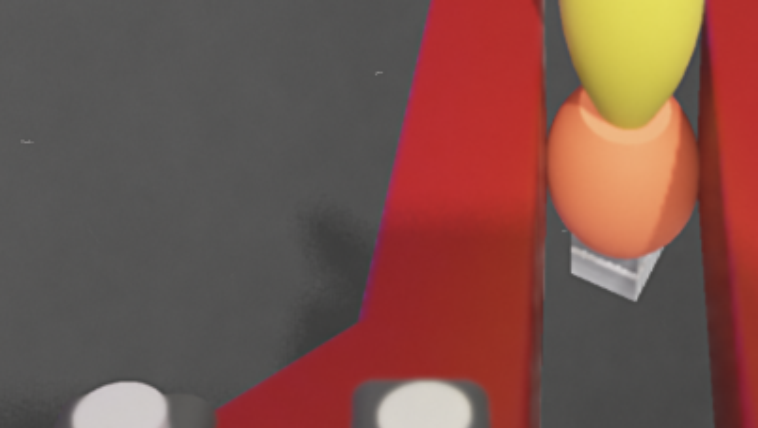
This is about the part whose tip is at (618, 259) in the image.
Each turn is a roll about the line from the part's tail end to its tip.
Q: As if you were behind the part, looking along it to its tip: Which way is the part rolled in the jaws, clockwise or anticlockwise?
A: clockwise

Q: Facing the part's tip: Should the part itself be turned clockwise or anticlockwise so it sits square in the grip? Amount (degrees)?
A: 26° clockwise
